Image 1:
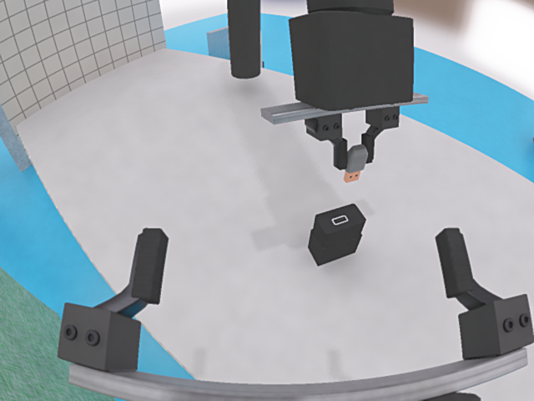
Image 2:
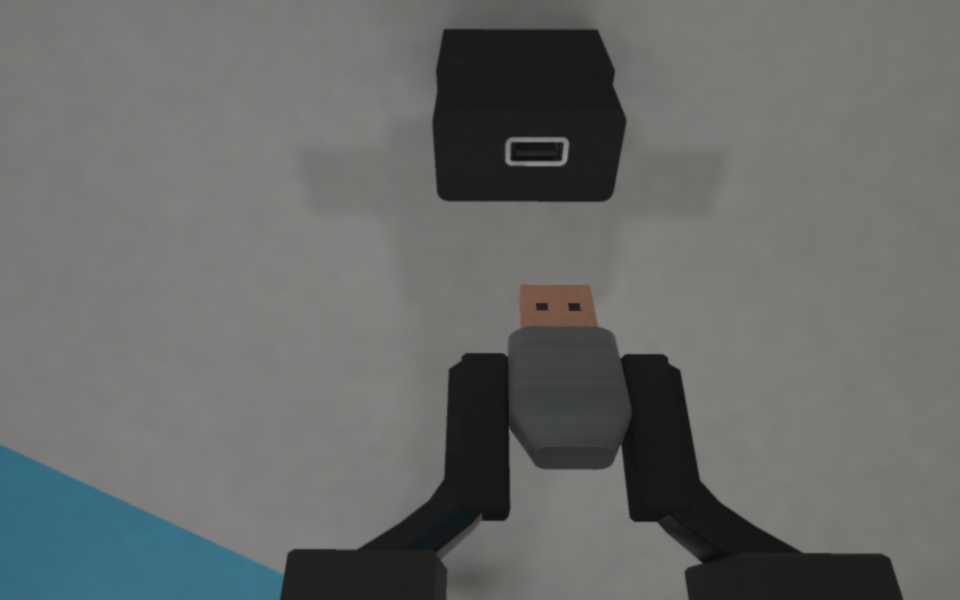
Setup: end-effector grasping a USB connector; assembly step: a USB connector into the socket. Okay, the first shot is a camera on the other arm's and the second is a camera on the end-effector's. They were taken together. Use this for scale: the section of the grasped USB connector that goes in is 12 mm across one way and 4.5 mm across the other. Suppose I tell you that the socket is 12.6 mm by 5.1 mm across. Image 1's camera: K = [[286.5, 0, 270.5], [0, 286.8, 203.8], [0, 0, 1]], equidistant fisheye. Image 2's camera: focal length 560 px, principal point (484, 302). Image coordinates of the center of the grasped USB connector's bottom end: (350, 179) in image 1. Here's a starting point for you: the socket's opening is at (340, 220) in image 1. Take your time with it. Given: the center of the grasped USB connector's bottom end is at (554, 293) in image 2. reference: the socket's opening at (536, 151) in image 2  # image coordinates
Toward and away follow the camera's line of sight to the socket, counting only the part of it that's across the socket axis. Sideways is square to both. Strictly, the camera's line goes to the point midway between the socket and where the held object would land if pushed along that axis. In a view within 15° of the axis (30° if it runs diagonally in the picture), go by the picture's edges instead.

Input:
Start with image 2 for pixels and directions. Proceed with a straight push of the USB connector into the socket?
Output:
Yes. It's lined up and straight, so guide it straight in.
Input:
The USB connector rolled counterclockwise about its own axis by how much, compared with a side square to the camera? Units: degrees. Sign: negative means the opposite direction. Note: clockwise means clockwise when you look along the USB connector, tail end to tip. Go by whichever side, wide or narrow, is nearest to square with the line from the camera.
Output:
-10
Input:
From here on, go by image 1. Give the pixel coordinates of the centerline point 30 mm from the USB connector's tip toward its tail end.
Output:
(358, 149)
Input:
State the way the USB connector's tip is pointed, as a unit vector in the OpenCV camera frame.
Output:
[0.00, 0.67, 0.74]
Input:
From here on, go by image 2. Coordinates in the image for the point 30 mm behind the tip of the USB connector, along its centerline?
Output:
(572, 443)
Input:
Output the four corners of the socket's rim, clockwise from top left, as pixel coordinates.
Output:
(510, 141), (564, 141), (562, 161), (510, 161)
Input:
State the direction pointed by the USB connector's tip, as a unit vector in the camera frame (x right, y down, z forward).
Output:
[0.01, -0.69, 0.73]
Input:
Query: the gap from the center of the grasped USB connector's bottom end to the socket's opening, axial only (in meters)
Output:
0.0504 m
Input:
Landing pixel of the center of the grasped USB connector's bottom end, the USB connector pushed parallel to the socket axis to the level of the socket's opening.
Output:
(536, 151)
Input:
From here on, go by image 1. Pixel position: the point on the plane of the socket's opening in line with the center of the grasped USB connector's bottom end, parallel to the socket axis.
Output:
(340, 220)
